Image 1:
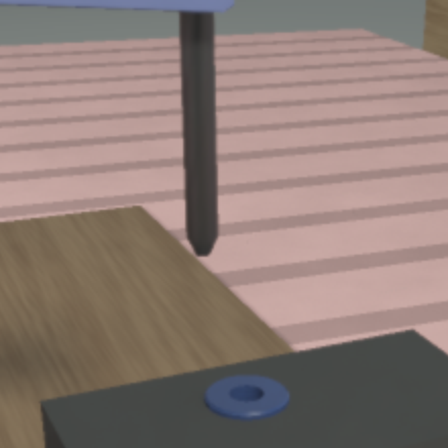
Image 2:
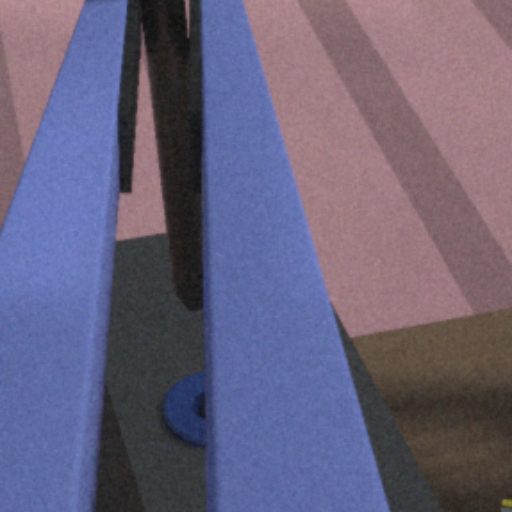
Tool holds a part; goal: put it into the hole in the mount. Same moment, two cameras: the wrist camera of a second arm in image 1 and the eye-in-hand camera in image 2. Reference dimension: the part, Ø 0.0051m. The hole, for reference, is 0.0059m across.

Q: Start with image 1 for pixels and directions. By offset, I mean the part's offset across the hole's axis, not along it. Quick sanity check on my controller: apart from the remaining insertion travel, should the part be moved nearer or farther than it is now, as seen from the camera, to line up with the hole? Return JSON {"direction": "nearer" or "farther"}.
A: {"direction": "nearer"}
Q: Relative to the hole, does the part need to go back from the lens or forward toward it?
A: Forward toward the lens, 2 mm.
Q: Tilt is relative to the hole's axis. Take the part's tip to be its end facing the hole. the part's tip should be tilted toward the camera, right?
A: no
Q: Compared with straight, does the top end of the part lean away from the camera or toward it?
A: away
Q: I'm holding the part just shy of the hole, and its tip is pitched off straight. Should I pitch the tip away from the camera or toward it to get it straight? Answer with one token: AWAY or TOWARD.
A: AWAY
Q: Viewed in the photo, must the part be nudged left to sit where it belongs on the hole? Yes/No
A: No
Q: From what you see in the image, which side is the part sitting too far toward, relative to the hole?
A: The left
